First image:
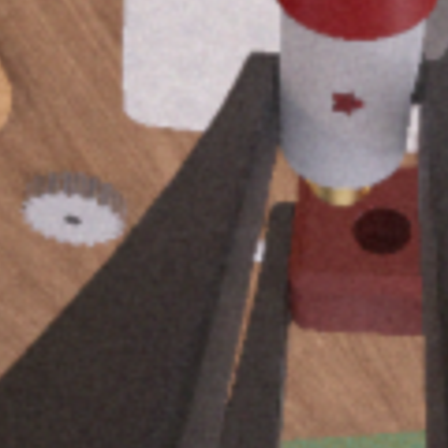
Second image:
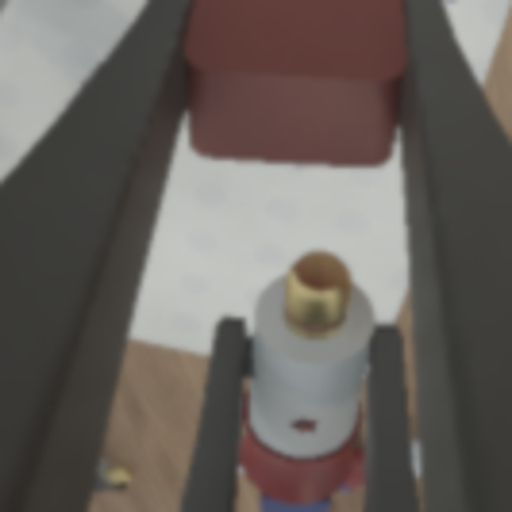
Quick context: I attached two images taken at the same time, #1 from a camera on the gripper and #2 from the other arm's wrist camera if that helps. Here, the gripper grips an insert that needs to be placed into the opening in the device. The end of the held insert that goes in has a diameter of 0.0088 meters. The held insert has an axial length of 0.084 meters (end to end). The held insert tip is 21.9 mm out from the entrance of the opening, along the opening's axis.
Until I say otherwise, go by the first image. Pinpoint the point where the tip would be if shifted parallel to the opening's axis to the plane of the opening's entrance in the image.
(336, 265)
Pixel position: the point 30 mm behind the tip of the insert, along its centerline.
(351, 34)
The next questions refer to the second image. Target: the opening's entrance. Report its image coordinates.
(275, 114)
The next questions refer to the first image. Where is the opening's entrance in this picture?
(382, 229)
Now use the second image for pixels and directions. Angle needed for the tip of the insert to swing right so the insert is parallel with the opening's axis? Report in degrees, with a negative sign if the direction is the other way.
-1
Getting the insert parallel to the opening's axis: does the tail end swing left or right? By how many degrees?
Right, 1°
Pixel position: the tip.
(320, 270)
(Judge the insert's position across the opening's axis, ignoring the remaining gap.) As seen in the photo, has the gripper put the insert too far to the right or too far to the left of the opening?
It has put it too far to the right.
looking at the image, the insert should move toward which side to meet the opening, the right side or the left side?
the left side
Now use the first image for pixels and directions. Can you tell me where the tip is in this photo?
(339, 184)
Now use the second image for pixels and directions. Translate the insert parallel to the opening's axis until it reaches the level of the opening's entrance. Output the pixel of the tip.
(329, 157)
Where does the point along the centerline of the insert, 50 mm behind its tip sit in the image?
(298, 443)
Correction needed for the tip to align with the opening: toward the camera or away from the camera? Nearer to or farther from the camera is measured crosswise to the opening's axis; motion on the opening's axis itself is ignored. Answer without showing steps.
Away
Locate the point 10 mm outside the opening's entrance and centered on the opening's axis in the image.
(273, 169)
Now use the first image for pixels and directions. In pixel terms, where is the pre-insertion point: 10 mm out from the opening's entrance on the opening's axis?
(385, 194)
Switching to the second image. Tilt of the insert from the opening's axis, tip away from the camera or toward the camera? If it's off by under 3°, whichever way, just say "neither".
neither
